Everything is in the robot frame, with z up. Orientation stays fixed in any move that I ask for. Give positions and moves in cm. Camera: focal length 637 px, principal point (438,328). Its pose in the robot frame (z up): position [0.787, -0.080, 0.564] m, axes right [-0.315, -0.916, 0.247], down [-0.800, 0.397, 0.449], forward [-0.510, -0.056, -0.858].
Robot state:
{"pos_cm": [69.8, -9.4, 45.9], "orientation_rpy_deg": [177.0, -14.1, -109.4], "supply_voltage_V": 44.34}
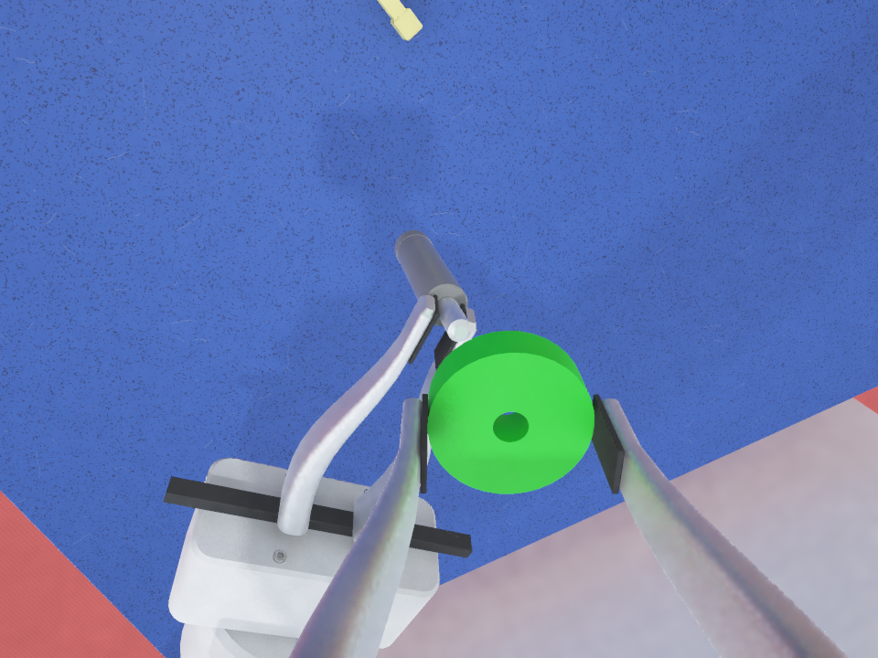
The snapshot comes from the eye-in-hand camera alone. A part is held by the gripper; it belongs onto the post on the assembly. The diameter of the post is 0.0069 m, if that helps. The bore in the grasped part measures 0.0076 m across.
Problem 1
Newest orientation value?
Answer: [177.0, -14.1, -109.4]

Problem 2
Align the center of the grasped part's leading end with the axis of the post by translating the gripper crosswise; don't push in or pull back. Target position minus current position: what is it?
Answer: [0.0, 0.1, 0.0]
